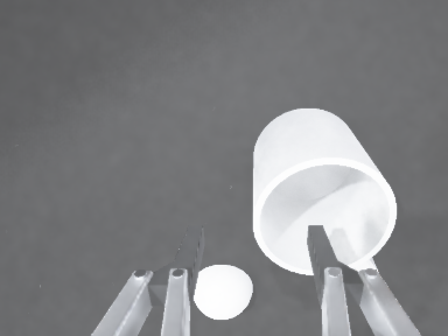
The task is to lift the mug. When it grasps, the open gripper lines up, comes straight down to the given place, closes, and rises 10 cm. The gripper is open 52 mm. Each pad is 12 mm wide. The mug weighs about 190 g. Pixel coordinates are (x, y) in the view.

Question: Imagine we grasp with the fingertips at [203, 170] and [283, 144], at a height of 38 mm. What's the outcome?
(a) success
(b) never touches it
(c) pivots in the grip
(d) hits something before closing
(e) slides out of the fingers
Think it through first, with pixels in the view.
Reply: Way in: a finger hits the mug at [287, 169].
Answer: d
